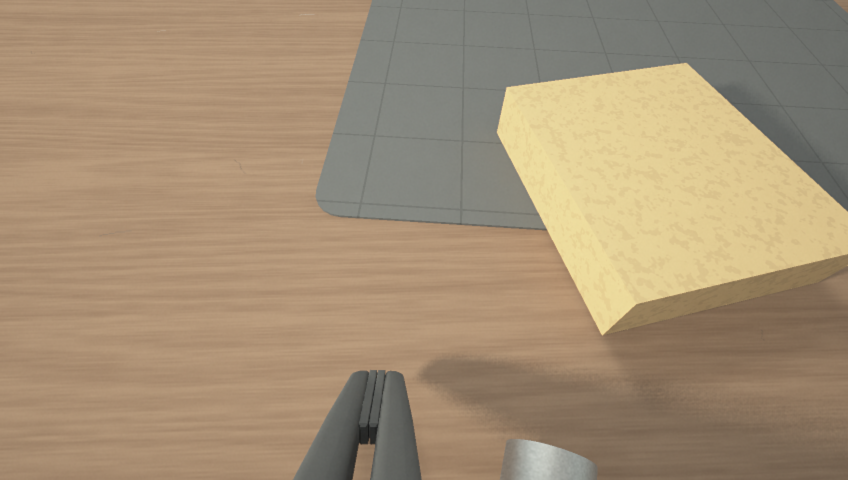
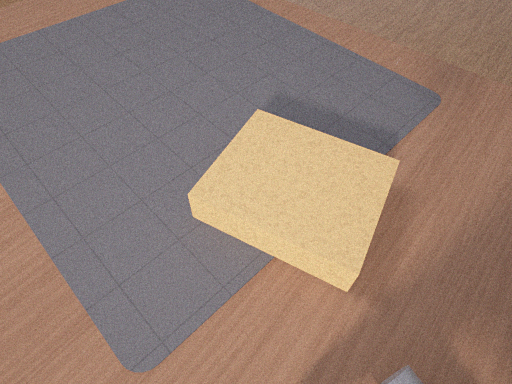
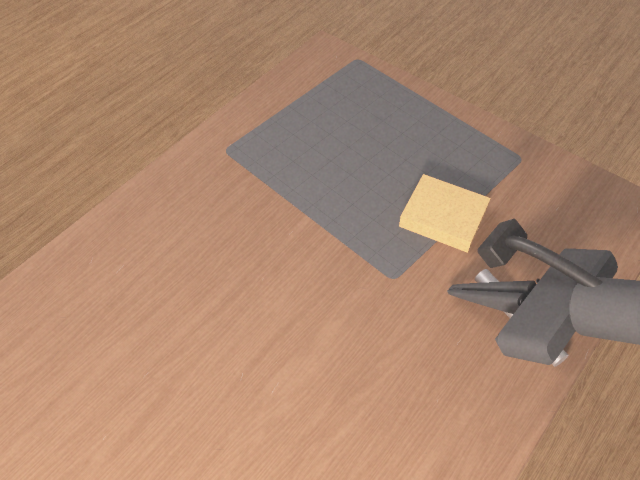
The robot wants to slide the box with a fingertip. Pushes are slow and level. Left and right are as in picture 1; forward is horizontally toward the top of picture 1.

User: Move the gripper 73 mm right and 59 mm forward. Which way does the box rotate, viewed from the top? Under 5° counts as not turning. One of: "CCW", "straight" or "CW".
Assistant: straight
